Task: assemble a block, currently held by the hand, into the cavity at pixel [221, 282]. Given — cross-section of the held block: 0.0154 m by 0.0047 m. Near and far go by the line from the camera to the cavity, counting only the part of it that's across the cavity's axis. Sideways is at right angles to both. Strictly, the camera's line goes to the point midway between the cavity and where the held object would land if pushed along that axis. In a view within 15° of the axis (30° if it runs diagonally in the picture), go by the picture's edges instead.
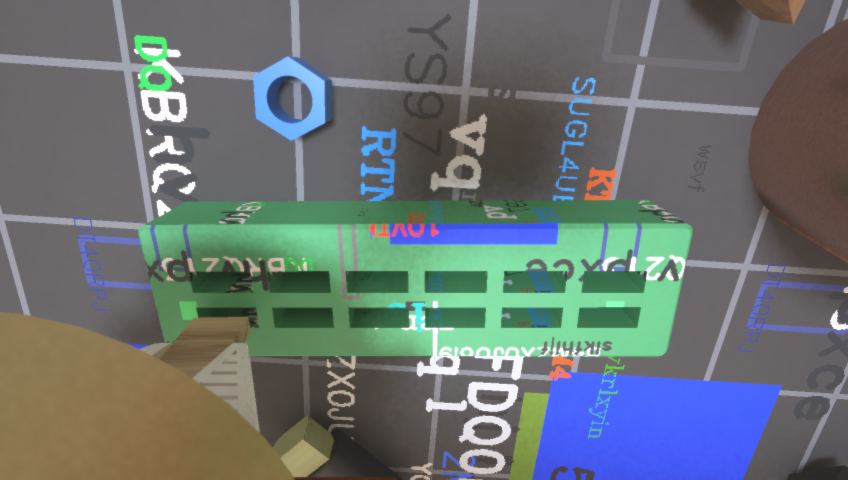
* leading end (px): (222, 323)
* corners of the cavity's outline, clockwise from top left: (188, 271), (250, 271), (253, 293), (192, 293)
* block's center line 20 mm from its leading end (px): (191, 368)
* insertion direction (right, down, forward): [0.01, -0.36, 0.93]
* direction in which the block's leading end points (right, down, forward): [-0.02, -0.38, 0.92]
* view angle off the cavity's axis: 35.3 degrees
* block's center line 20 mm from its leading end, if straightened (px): (188, 366)
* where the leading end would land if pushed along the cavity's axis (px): (227, 317)
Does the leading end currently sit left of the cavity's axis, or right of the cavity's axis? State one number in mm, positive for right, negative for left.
8
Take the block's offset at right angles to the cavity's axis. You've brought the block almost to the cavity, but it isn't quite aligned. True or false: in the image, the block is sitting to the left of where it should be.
False
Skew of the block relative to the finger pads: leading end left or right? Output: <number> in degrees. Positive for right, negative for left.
-1.9
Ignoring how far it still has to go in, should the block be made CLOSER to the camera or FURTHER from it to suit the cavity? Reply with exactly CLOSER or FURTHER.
CLOSER
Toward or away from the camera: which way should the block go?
Toward the camera
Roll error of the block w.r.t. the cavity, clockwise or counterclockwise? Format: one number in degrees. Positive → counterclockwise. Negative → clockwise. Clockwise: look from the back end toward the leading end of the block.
0.0
